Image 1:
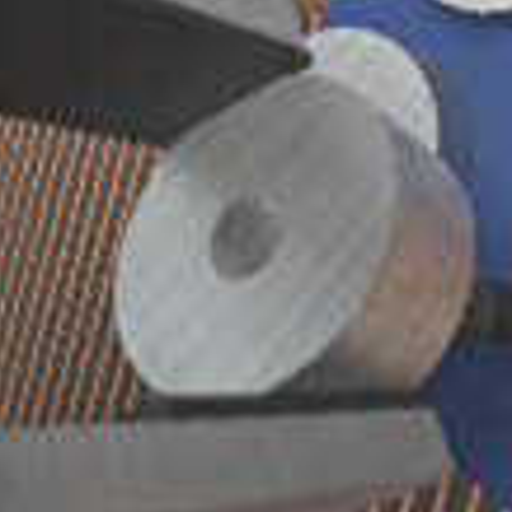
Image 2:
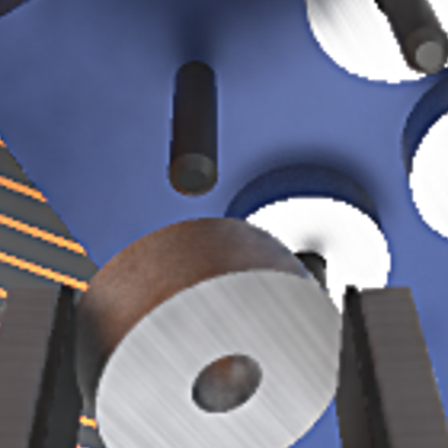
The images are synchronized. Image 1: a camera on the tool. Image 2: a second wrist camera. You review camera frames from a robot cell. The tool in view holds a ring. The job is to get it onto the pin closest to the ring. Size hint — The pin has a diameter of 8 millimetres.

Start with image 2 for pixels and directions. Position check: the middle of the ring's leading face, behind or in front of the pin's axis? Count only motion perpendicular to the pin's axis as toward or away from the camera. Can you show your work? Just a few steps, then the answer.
Image 2: leading end at [189, 324], pin at [193, 180]
Image 1: leading end at [332, 288], pin at [459, 308]
Let g be the gap along the axis, d the offset away from image 2's camera, and s the offset to the right in image 2
s ≈ 0.0 mm
In image 2 it looks 19.0 mm out along the axis: 0.5 g + 0.87 d = 19.0
In image 1 it looks 12.5 mm out along the axis: 0.43 g - 0.82 d + 0.38 s = 12.5
Solving: g = 33.7 mm, d = 2.4 mm
Final answer: Behind
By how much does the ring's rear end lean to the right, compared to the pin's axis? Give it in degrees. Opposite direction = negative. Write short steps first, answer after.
Leading end at [189, 324]
10 mm back along its center line: [217, 369]
If it were straight, that would be at [187, 373]
The difference has a component of 29.5 px to the right
At about 8.14 px/mm, that's 29.5 / 8.14 = 3.6 mm
Its rear end leans asin(3.6 / 10) = 21° that way, so its leading end points to the left
Final answer: 21
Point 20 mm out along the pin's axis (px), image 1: [378, 302]
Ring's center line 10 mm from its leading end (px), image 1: [268, 248]
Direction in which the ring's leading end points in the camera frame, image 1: [0.58, 0.33, 0.75]
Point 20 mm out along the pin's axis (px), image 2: [191, 251]
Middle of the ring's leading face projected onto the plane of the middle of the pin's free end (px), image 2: [192, 194]
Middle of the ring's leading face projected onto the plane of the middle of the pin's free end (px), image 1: [478, 301]
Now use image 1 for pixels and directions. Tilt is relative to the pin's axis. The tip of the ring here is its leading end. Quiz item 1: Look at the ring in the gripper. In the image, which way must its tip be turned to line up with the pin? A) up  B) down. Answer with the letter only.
A
